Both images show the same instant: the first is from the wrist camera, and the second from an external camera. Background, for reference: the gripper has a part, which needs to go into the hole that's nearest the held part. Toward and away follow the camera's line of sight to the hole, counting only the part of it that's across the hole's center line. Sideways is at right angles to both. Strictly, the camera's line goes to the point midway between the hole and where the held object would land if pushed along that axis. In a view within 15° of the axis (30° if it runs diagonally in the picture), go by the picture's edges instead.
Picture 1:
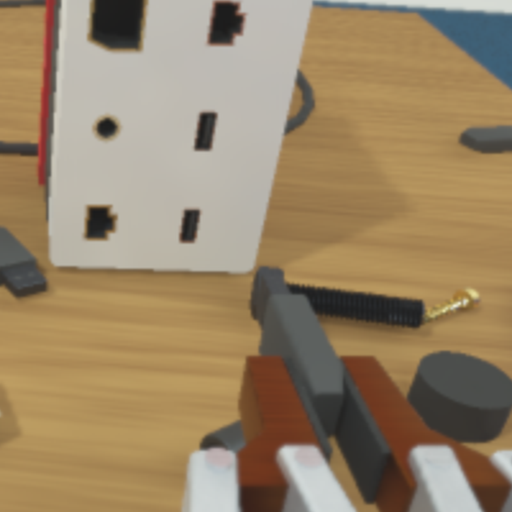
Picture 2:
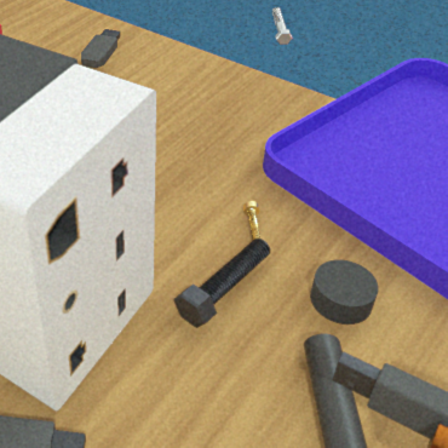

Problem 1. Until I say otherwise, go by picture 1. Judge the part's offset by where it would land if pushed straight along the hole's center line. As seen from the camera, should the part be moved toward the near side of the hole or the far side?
near

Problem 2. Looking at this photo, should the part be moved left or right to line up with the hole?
It should be moved right.

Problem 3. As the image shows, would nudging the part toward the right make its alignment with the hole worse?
No

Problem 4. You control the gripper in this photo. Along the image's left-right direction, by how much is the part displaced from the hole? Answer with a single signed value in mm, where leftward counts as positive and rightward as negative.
+4.2 mm
